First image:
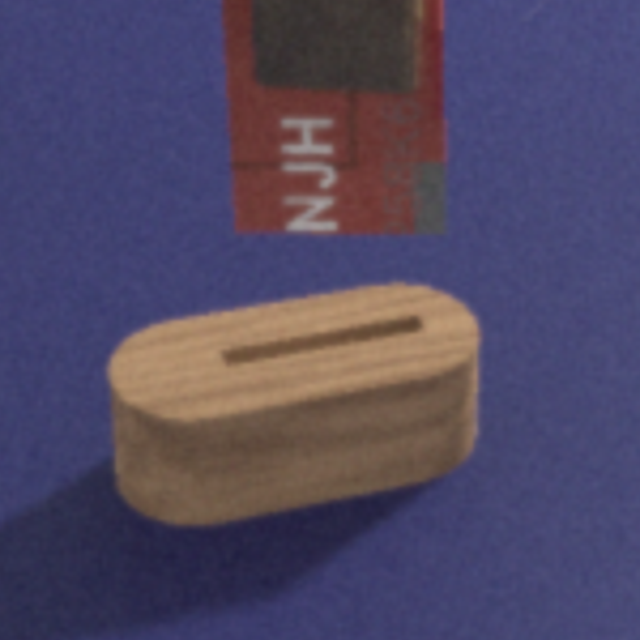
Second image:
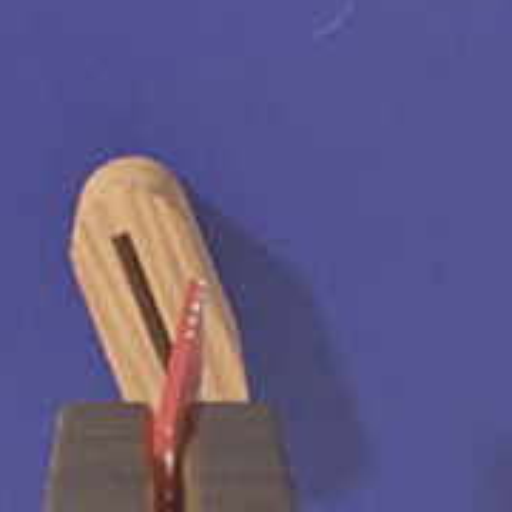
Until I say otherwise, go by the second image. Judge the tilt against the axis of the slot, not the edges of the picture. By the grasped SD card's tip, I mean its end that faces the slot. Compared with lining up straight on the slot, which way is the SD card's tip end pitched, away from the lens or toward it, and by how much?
Toward the lens, 2°
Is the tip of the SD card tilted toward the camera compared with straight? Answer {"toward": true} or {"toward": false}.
{"toward": true}
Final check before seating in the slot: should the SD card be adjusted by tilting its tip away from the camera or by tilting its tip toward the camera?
It should be adjusted by tilting its tip 2° away from the camera.
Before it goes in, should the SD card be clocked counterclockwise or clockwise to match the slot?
counterclockwise
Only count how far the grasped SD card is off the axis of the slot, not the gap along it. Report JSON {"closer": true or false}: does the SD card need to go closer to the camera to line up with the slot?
{"closer": false}
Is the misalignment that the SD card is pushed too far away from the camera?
No
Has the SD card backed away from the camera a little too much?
No
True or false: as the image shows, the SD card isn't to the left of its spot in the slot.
True
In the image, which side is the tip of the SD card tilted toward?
Right
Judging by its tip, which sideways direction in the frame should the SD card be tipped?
Left
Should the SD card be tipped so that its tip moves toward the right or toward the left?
Its tip should move toward the left.
